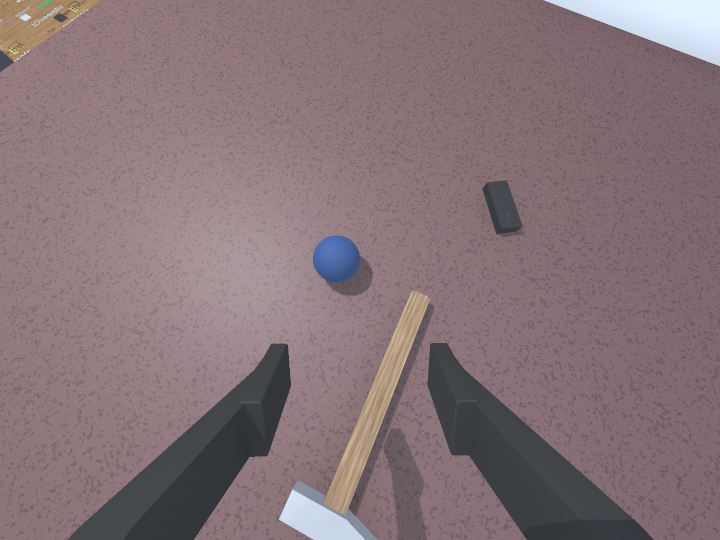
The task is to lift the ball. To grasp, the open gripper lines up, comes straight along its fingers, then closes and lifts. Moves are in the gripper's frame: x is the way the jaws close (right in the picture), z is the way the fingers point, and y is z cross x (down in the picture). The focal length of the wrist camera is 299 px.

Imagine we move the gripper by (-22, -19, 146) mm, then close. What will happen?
It's held firmly, and lifts cleanly.
